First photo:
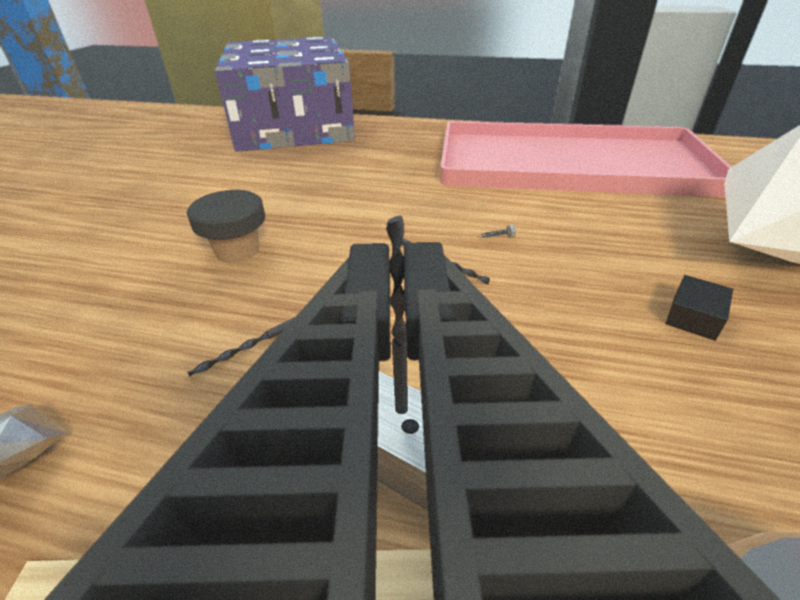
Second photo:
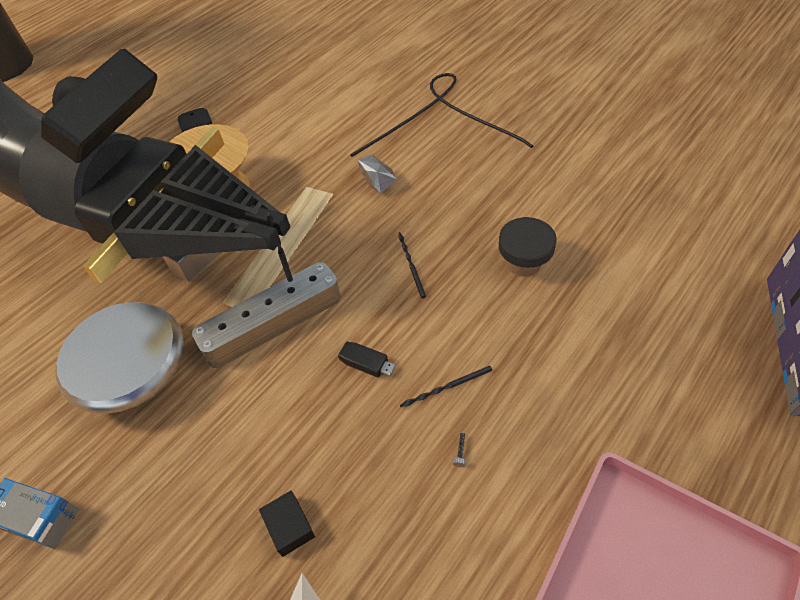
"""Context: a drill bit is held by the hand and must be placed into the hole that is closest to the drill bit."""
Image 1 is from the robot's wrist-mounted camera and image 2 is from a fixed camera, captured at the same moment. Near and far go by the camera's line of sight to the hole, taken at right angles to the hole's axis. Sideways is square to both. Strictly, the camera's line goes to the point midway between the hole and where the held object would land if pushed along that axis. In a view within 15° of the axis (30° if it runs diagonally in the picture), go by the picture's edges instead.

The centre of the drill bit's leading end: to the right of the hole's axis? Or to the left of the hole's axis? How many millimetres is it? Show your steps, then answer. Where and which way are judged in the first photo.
Leading end at x=401, y=409, hole at x=410, y=426
Gap along the axis ≈ 7.7 mm
Pushed straight in, it lands at x=401, y=426
Its miss has a component of 8.3 px left
Scale that way ≈ 3.41 px/mm
Offset = 8.3 / 3.41 = 2.4 mm
=> 2.4 mm left
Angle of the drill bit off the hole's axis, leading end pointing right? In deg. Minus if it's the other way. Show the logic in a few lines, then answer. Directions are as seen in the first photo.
Leading end at x=401, y=409
50 mm back along its center line: x=396, y=262
If it were straight, that would be at x=398, y=262
The difference has a component of 2.1 px left
At about 4.68 px/mm, that's 2.1 / 4.68 = 0.4 mm
Its top leans asin(0.4 / 50) = 0° that way
=> 0
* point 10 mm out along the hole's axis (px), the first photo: x=410, y=404
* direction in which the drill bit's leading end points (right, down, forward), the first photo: [0.02, 0.78, 0.62]
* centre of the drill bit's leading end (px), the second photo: x=290, y=280
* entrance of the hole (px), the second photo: x=290, y=290
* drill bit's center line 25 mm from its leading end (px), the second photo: x=281, y=254
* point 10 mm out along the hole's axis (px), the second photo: x=287, y=280
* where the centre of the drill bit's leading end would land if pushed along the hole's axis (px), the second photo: x=292, y=287
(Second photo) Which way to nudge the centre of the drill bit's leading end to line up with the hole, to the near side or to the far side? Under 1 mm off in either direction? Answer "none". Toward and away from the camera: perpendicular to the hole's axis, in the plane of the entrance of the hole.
near side
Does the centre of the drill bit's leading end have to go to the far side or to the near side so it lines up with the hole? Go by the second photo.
near side
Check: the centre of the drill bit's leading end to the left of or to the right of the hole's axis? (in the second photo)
right
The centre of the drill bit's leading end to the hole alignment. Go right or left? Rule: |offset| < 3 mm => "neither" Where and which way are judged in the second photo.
neither
